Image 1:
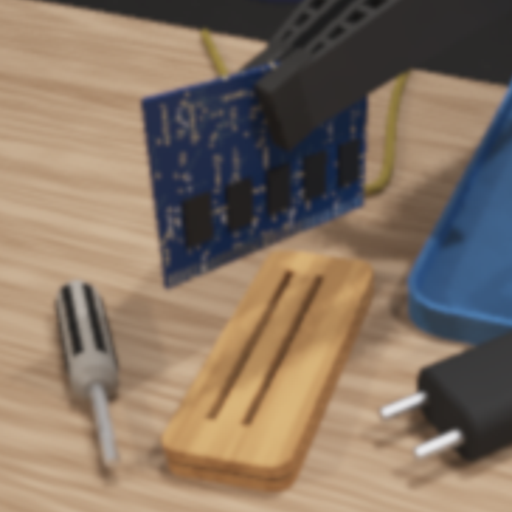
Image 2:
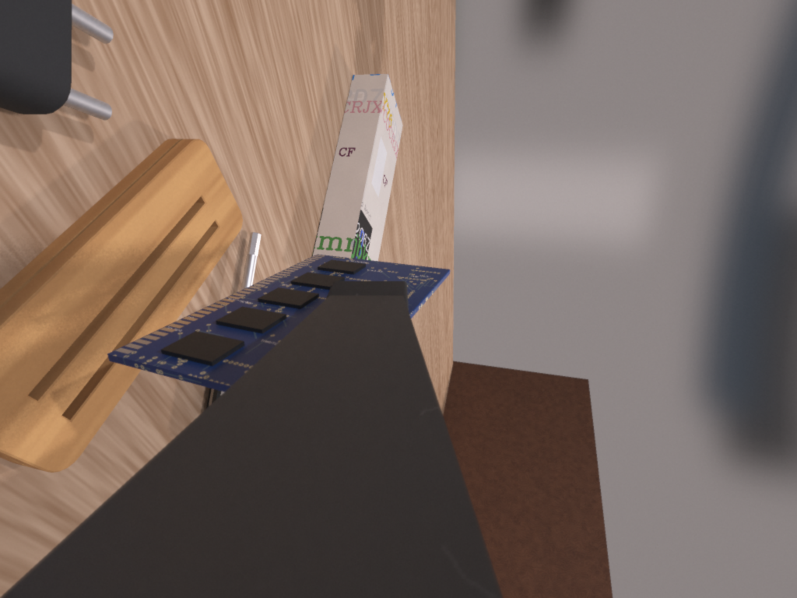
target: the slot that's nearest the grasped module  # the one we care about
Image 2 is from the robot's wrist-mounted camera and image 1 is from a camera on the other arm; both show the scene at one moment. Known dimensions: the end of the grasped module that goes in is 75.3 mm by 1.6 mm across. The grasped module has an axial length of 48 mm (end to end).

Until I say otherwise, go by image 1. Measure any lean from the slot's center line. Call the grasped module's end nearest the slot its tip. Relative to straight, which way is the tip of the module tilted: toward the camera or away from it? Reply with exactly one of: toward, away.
toward

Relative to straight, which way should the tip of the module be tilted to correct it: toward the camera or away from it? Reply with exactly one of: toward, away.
away

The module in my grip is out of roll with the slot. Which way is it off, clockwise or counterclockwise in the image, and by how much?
Clockwise, by 28°.

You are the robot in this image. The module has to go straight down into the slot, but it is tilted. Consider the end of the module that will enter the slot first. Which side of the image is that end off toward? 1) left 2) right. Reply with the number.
1

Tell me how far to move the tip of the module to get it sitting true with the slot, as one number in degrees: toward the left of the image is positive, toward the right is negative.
-5°
